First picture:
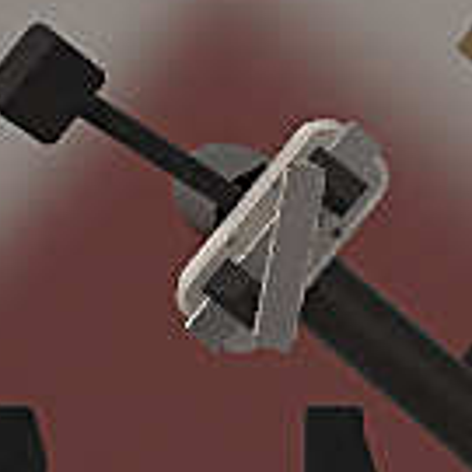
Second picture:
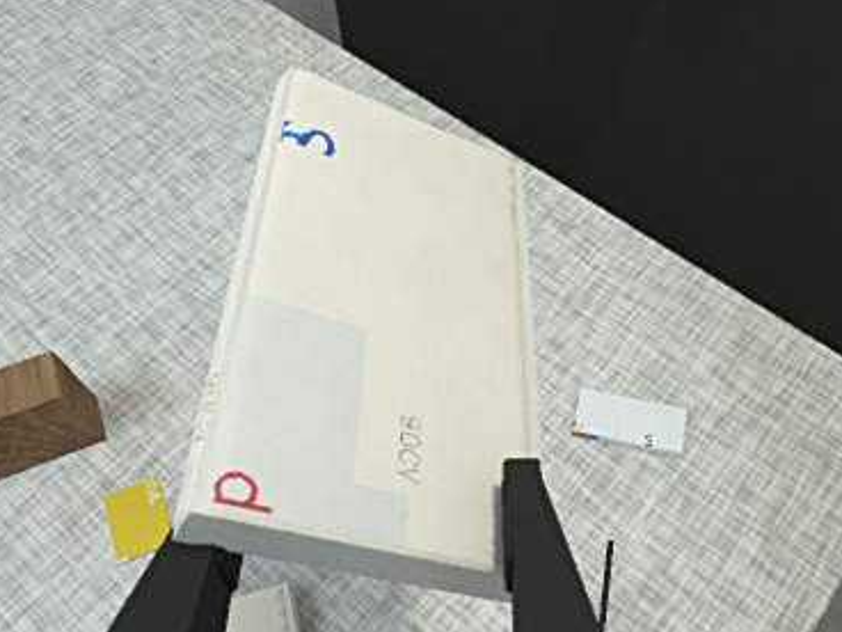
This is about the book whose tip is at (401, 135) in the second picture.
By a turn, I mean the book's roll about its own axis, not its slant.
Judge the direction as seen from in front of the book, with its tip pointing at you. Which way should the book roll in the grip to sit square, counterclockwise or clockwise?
clockwise

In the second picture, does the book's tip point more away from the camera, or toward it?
away

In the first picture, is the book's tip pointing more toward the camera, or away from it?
toward

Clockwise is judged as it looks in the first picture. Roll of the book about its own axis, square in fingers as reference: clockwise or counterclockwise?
counterclockwise

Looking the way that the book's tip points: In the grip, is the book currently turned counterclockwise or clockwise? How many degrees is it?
28° clockwise
